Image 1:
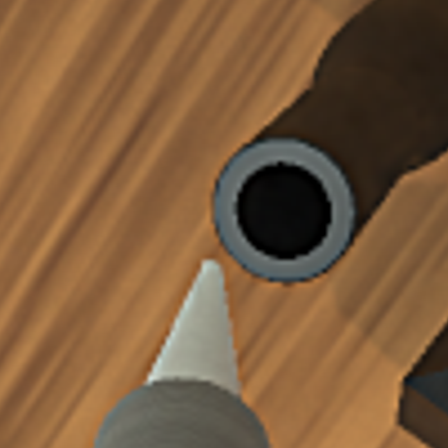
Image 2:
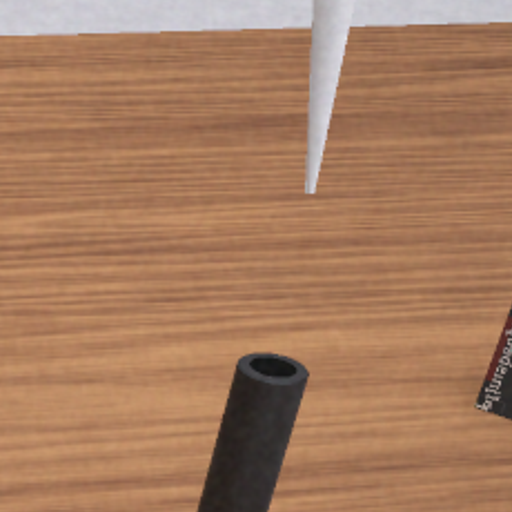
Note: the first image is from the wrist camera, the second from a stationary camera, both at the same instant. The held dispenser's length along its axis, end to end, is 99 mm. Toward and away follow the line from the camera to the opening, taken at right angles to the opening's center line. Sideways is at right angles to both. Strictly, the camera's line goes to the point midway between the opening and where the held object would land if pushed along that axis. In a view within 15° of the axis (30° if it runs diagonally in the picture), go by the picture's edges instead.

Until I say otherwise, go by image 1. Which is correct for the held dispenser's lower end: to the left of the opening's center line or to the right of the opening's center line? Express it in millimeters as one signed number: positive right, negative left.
+1.5
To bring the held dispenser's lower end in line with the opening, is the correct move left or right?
Left
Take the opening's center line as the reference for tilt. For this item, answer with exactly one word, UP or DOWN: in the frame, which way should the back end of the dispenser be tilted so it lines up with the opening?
UP
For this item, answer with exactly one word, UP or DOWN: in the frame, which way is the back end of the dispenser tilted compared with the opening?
DOWN
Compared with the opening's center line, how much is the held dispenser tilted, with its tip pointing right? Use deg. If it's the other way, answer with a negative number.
-10
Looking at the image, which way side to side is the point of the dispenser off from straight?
Left
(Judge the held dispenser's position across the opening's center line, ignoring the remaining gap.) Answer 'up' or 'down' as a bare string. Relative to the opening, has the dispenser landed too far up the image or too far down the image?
up
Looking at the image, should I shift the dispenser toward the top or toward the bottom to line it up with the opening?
Shift it toward the bottom of the image.
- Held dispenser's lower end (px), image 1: (211, 270)
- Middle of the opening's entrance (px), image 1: (283, 211)
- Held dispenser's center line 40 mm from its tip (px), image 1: (188, 425)
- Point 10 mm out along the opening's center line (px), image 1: (264, 232)
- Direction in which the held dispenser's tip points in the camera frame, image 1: [0.00, -0.44, 0.90]
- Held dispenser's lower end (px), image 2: (309, 192)
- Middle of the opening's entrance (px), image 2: (273, 367)
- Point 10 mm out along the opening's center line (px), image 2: (285, 326)
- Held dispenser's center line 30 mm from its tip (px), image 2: (328, 41)
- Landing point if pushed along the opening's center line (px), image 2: (259, 369)
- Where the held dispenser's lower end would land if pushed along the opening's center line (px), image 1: (297, 180)
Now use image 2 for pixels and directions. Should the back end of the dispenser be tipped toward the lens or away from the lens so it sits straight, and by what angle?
Toward the lens, 6°
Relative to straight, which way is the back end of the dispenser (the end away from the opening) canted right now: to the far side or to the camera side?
Far side
